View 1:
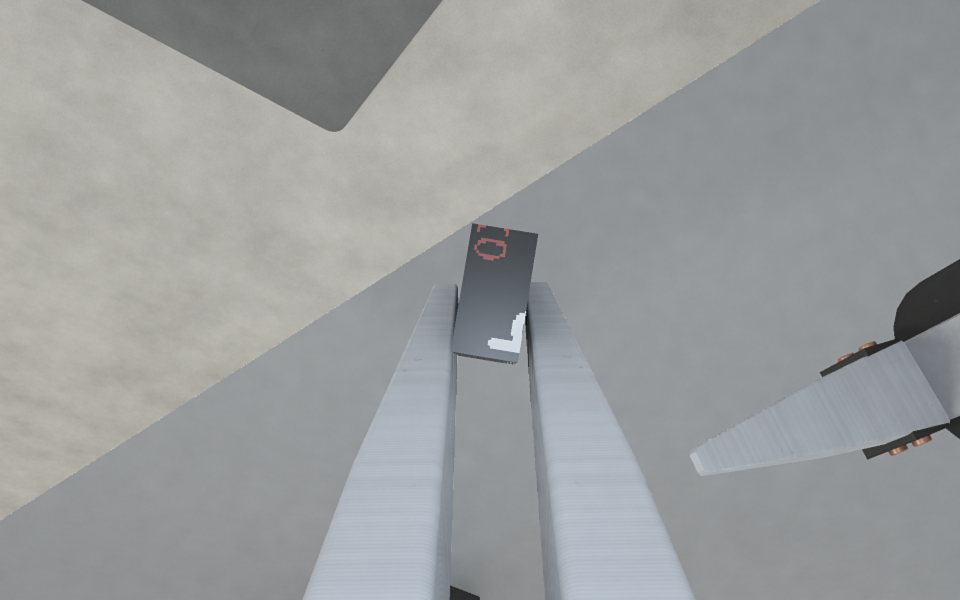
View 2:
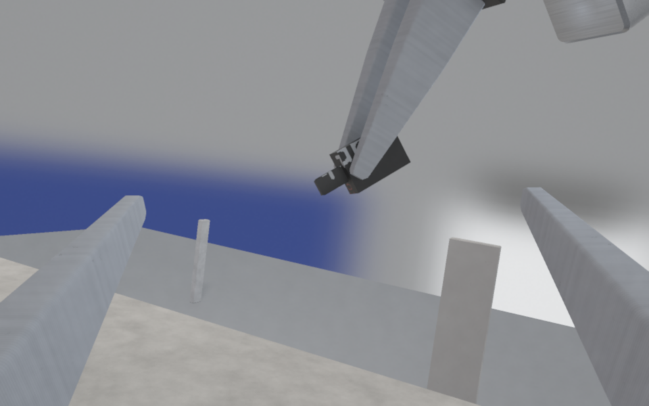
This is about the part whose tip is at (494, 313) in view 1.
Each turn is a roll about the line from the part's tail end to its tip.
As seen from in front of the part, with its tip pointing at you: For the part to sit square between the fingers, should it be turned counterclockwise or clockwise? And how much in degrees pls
clockwise, 10 degrees
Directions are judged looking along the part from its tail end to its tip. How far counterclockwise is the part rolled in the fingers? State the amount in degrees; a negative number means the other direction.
-10
